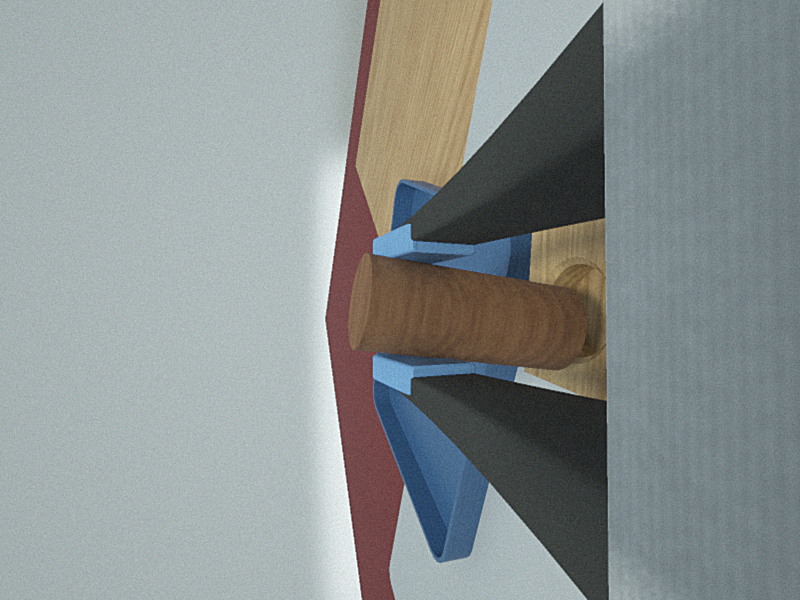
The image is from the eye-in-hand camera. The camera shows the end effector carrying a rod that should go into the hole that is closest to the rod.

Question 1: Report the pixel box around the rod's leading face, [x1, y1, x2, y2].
[531, 287, 586, 370]
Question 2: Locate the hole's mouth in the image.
(572, 310)
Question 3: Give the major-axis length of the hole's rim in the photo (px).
94 px
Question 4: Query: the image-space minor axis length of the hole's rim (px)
66 px
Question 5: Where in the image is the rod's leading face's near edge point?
(586, 328)
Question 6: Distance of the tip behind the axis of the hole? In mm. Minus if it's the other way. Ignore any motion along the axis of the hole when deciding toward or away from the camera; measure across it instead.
-0.2
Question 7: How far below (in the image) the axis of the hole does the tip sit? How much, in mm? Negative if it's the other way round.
5.6
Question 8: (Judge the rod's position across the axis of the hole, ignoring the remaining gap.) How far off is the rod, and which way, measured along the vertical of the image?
5.6 mm toward the bottom
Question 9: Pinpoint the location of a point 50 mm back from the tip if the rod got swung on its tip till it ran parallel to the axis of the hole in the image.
(407, 330)
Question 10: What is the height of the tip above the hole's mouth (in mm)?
6.6 mm
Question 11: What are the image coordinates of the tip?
(556, 328)
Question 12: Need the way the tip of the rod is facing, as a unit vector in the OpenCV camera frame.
[0.95, 0.13, 0.29]
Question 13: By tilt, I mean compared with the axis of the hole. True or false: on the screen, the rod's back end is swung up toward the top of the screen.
True
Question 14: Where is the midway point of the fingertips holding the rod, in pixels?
(400, 308)
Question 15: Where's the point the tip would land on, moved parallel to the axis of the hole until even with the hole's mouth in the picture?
(573, 328)
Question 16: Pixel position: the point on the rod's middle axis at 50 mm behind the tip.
(407, 307)
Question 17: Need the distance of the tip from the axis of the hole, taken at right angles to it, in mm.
5.6 mm
